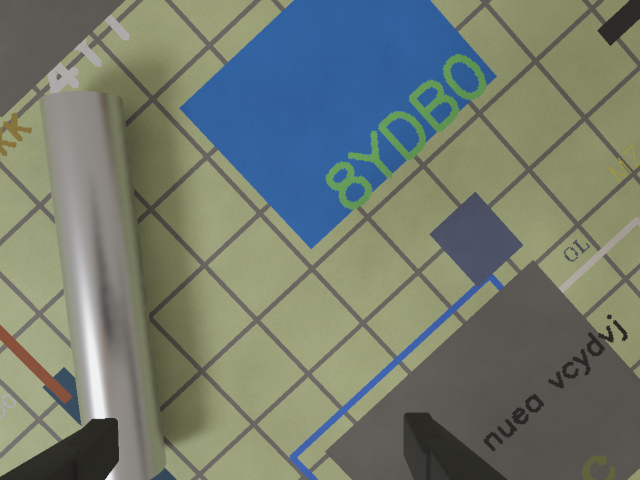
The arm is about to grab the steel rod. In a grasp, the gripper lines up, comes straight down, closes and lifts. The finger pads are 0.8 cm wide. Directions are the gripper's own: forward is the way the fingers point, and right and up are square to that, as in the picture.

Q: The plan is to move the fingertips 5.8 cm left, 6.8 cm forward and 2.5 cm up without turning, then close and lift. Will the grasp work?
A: Yes
